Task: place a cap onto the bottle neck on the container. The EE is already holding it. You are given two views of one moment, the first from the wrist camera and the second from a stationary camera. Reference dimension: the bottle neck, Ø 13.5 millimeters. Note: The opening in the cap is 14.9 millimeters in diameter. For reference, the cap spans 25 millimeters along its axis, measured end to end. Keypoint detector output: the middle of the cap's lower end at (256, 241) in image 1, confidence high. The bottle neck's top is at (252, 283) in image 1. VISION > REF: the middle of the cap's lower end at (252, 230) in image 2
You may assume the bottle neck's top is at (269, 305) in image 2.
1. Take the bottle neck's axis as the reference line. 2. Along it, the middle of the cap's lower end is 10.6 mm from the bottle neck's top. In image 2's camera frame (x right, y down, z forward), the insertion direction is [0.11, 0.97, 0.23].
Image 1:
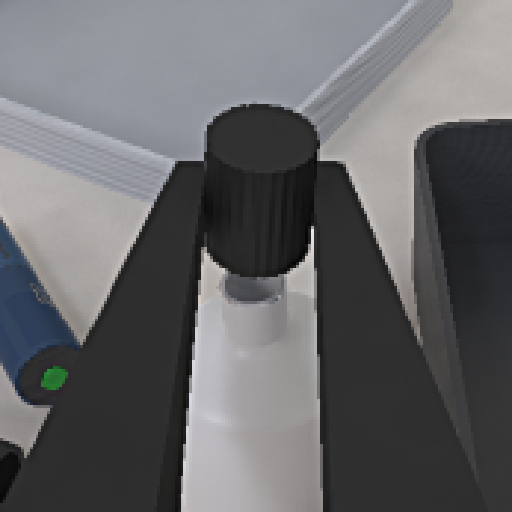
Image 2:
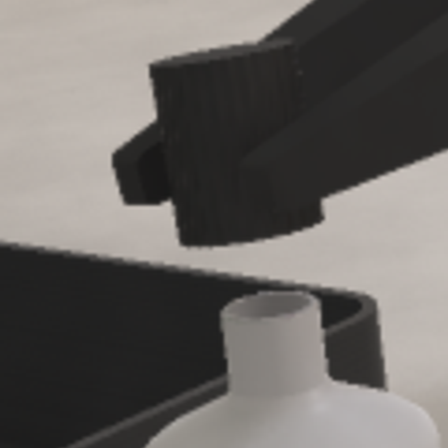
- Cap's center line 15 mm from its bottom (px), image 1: (260, 179)
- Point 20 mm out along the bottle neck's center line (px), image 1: (244, 202)
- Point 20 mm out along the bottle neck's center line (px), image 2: (251, 165)
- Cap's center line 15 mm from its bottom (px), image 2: (233, 123)
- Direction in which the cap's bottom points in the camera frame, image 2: [0.16, 0.98, 0.12]
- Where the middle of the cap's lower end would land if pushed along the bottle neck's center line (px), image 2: (261, 304)
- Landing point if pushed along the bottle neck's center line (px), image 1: (260, 282)
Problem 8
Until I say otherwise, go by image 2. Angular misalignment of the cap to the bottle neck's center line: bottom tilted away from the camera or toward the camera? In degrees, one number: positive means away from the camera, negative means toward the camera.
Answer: -6
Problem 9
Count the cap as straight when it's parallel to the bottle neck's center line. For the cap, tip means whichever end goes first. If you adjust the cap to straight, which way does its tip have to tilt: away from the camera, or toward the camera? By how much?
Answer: Away from the camera, 6 degrees
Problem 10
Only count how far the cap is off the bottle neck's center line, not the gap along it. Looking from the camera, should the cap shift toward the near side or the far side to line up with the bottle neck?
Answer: Near side
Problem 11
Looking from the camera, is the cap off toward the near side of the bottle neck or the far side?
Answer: Far side
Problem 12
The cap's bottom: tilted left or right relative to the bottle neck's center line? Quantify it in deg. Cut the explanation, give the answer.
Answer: Right, 2°
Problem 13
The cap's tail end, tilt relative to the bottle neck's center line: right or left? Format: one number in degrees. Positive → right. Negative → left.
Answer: -2
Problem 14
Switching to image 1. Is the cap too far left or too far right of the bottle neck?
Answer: right
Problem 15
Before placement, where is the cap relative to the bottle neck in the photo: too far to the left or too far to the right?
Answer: It's too far to the right.
